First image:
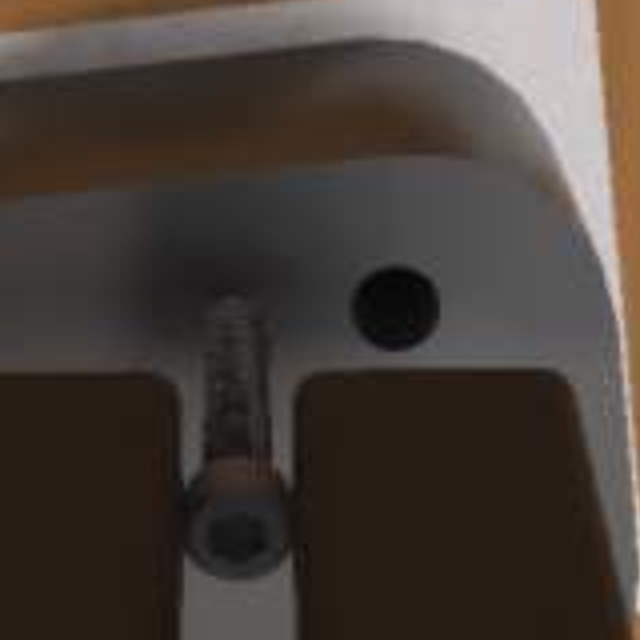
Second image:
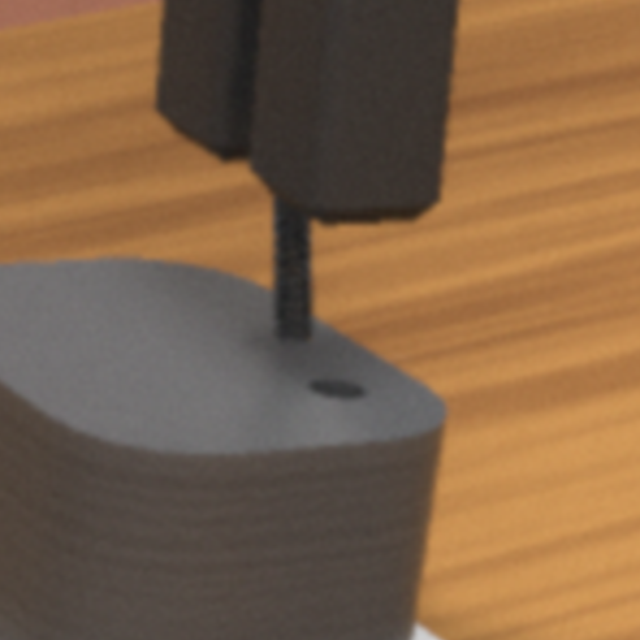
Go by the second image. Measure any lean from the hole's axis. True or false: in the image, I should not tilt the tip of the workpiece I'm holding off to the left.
False
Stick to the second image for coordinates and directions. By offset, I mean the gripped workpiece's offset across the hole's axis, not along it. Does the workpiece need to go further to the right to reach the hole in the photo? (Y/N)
Y
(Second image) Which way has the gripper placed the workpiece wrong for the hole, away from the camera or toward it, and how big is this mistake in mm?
Away from the camera, 6.5 mm.
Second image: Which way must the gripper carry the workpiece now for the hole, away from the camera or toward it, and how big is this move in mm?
Toward the camera, 6.5 mm.
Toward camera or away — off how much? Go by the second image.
6.5 mm away from the camera.
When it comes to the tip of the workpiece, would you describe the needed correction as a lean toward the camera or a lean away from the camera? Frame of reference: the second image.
Toward
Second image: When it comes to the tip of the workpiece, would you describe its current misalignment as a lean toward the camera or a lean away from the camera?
Away
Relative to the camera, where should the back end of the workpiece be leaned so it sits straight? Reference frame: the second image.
Away from the camera
